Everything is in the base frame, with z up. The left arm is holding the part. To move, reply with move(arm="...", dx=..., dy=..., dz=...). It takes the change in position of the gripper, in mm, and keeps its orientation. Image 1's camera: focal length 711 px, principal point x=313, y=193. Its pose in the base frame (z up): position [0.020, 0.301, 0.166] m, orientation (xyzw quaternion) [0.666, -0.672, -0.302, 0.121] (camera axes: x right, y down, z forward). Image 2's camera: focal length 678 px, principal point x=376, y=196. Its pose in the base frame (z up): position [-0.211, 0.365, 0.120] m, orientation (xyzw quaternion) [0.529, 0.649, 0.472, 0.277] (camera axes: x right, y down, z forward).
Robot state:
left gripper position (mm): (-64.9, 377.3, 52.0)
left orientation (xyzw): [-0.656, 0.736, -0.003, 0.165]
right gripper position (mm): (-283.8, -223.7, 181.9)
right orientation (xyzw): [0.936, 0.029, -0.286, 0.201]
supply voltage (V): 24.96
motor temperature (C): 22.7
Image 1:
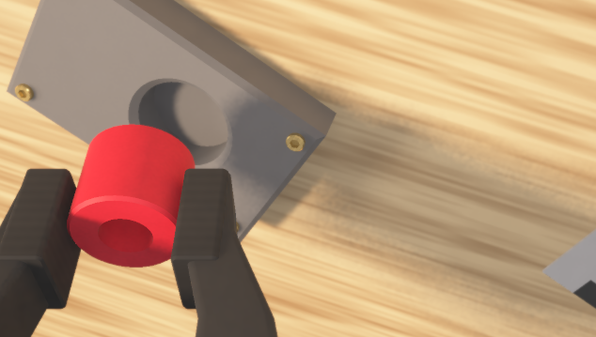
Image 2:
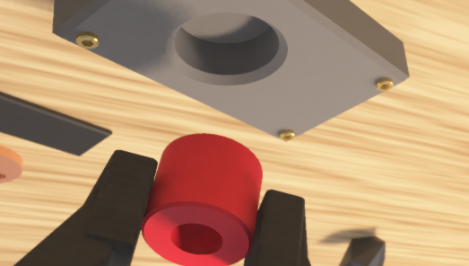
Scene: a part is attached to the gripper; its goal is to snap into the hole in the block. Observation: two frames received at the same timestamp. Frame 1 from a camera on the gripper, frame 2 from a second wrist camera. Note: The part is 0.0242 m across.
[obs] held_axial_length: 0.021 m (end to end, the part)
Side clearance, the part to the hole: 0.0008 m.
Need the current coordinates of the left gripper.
(-64.9, 377.3, 52.0)
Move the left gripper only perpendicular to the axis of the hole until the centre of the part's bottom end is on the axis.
move(arm="left", dx=-7.7, dy=4.4, dz=0.0)
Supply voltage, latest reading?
24.96 V
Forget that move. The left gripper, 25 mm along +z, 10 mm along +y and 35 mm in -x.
move(arm="left", dx=-35.0, dy=10.0, dz=25.0)
